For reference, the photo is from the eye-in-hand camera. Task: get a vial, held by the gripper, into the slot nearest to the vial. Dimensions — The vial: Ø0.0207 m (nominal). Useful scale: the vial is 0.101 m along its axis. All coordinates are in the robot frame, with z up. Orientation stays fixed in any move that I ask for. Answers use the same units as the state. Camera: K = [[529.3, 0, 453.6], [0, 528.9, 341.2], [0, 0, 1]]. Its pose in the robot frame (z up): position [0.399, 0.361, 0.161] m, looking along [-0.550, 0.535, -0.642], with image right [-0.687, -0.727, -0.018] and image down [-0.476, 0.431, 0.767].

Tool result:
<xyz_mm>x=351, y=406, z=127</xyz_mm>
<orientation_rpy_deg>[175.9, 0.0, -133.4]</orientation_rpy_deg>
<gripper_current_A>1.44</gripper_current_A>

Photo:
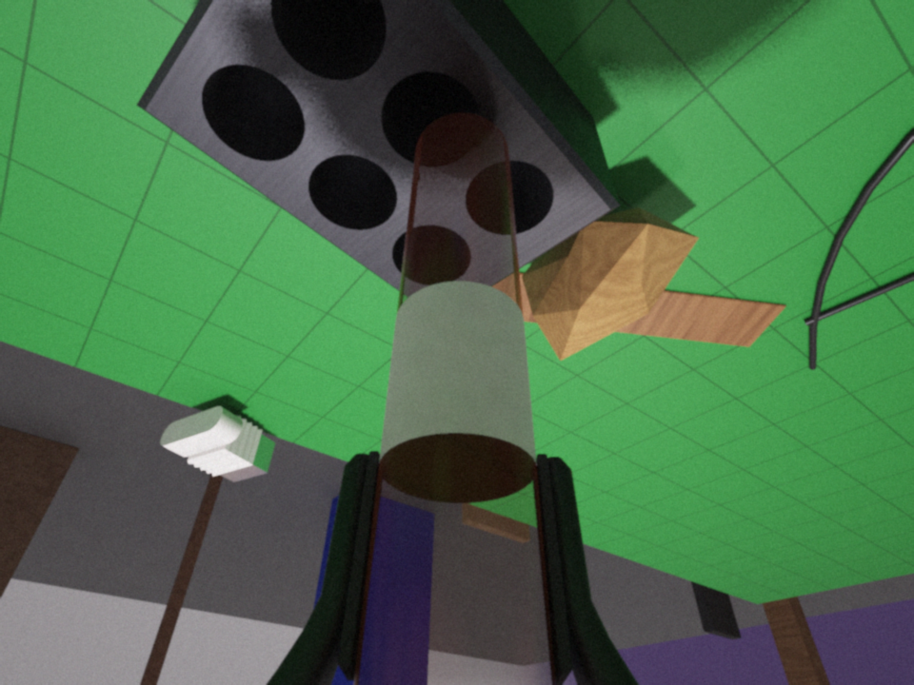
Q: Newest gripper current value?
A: 1.44 A
